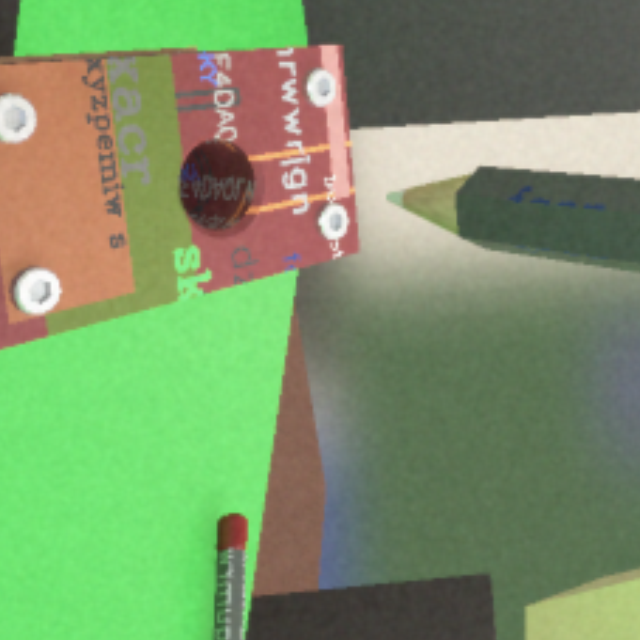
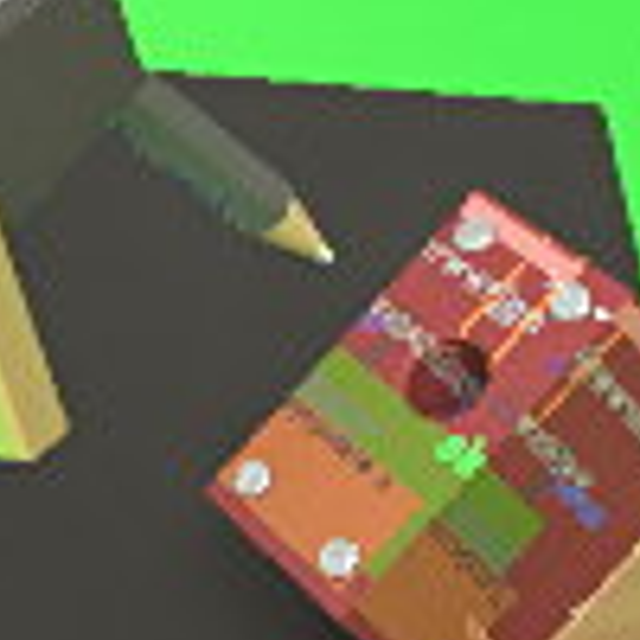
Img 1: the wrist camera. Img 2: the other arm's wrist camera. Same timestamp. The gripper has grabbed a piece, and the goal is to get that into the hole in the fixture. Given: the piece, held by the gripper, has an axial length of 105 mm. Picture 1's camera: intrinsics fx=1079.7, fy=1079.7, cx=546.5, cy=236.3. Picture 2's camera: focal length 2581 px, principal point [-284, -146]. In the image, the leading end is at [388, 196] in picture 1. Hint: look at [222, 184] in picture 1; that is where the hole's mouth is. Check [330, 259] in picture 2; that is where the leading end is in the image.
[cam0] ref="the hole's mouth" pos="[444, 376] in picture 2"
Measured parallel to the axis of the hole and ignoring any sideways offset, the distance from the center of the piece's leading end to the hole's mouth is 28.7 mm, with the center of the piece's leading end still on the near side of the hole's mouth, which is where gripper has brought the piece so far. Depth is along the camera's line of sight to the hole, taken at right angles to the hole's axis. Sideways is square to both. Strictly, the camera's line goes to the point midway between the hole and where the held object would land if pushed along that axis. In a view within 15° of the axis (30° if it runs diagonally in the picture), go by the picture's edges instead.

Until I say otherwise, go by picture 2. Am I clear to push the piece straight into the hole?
Not yet. Tilt the piece's back end 5° right, pivoting on its leading end. Then push it straight in.
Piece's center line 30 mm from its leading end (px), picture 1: [605, 222]
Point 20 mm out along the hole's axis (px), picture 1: [334, 192]
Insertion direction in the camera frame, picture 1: [-0.81, -0.07, 0.58]
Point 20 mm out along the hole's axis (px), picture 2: [366, 295]
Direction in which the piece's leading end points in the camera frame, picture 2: [0.67, 0.52, 0.52]
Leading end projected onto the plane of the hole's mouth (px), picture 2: [443, 377]
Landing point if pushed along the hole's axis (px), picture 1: [221, 185]
